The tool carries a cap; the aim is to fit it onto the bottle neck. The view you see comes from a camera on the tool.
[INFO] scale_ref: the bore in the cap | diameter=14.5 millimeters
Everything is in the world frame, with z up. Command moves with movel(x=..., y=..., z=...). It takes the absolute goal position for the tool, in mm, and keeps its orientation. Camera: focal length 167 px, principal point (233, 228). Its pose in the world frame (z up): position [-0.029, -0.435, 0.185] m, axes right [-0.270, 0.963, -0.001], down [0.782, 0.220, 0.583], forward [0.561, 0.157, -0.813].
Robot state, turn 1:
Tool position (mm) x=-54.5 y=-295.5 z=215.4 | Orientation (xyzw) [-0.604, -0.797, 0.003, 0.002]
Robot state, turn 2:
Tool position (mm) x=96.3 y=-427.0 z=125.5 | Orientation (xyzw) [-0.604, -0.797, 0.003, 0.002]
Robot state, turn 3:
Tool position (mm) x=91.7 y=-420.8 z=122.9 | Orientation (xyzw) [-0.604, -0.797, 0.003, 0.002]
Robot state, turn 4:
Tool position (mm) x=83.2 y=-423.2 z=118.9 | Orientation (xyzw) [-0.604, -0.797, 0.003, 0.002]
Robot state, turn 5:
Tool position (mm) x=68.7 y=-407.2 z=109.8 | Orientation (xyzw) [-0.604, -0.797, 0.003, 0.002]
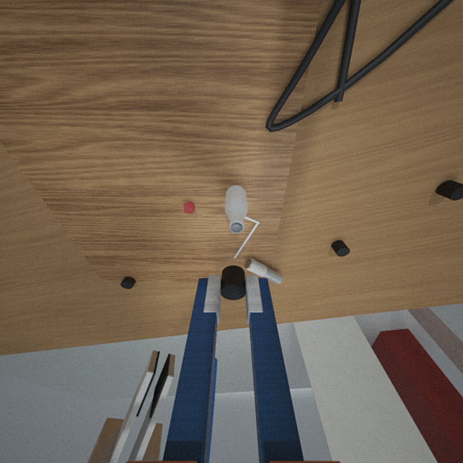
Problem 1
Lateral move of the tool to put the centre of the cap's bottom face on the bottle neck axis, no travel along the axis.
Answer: movel(x=51.6, y=-408.9, z=109.8)
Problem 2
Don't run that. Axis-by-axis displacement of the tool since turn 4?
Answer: x=-14.5 y=16.0 z=-9.1
